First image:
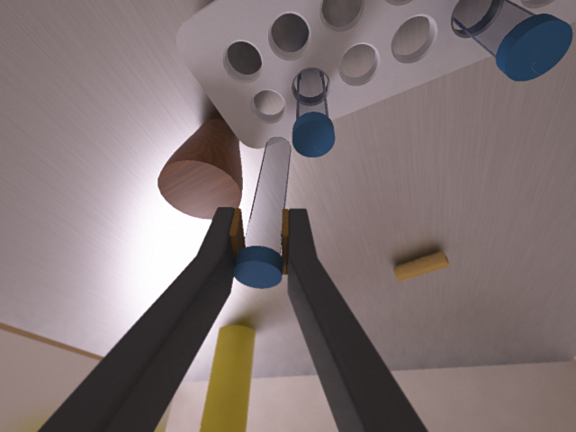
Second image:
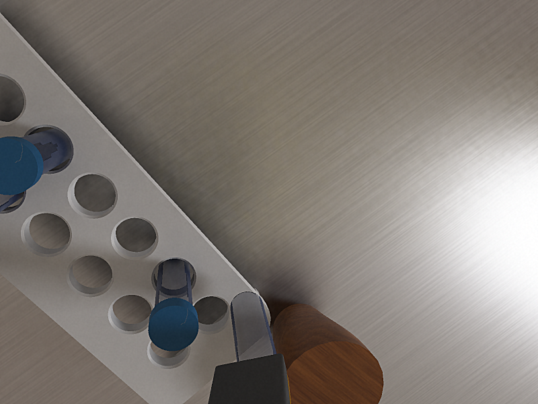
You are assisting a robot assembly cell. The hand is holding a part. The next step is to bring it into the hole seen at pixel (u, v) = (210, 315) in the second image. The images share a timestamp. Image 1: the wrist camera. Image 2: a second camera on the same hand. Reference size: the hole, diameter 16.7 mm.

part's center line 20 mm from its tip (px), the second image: (251, 331)
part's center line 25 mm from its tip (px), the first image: (273, 176)
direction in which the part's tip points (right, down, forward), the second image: [-0.14, -0.27, 0.95]
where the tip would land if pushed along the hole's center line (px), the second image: (242, 293)
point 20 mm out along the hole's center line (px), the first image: (265, 128)
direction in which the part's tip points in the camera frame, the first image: [0.06, -0.71, 0.70]
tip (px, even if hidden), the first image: (278, 147)
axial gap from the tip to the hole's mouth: 11.8 mm
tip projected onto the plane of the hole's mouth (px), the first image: (279, 134)
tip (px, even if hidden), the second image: (246, 305)
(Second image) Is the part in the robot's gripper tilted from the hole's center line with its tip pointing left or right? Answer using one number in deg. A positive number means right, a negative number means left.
4
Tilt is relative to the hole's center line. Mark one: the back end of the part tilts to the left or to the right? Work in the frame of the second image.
left
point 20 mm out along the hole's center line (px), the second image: (214, 338)
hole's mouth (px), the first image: (268, 107)
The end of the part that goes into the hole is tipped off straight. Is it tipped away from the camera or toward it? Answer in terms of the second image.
toward
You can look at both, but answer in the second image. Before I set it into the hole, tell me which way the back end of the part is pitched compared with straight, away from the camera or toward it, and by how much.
Away from the camera by 2°
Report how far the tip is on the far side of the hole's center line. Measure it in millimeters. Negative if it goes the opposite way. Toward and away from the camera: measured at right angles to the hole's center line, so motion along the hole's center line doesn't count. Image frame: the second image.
-5.7
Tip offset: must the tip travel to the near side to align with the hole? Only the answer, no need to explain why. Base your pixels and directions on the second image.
no
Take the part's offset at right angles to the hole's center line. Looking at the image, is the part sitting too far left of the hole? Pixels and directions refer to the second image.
No
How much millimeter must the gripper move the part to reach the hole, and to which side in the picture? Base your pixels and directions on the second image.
15.6 mm to the left
